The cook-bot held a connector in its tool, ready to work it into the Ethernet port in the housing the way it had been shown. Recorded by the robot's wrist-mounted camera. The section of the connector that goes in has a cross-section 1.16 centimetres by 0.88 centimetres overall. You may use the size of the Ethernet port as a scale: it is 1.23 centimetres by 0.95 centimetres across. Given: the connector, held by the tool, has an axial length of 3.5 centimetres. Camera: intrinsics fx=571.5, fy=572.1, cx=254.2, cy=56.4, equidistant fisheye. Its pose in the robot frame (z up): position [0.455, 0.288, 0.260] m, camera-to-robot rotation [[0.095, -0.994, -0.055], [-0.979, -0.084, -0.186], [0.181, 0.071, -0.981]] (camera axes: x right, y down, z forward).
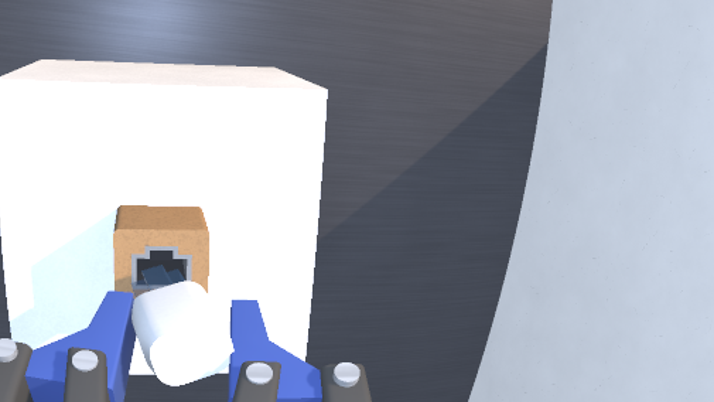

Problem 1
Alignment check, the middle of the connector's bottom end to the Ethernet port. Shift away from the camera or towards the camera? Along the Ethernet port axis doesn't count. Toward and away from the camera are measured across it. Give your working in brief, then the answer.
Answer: Tip at (157, 288), Ethernet port at (161, 272)
Gap along the axis ≈ 5.6 mm
Pushed straight in, it lands at (157, 277)
Its miss has a component of 5.4 px away from the camera
Scale that way ≈ 3.64 px/mm
Offset = 5.4 / 3.64 = 1.5 mm
Final answer: towards
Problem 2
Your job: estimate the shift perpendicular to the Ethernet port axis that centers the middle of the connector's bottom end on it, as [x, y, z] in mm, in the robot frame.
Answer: [1.6, -1.0, 0.0]
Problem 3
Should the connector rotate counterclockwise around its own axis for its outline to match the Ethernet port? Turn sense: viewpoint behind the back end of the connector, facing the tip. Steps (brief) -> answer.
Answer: Across its tip, its midline runs from (134, 295) to (181, 280)
Matched to the Ethernet port, that would run from (133, 289) to (182, 286)
So it's rolled about 15° counterclockwise
Final answer: no
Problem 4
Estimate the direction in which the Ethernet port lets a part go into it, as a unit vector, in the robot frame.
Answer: [0.00, 0.00, -1.00]
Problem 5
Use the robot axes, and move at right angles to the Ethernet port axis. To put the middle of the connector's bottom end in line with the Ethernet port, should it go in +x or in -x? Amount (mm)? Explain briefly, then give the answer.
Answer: Move right ≈ 1.1 mm, along [0.10, -1.00, 0.00]
Move away from the camera ≈ -1.5 mm, along [-1.00, -0.10, 0.00]
x: 1.1 × 0.1 + -1.5 × -1.0 = 1.6 mm
Final answer: 1.6 mm +x
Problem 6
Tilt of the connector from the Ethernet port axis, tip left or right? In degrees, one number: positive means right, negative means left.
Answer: -9
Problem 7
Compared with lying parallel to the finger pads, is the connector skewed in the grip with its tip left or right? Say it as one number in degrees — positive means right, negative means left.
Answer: -17
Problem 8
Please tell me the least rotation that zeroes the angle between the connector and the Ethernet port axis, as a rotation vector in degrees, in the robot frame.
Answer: [-8, -7, 0]
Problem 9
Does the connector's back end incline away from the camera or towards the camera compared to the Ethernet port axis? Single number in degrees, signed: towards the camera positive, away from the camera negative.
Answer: 6
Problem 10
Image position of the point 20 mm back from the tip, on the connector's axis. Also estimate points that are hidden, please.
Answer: (175, 321)
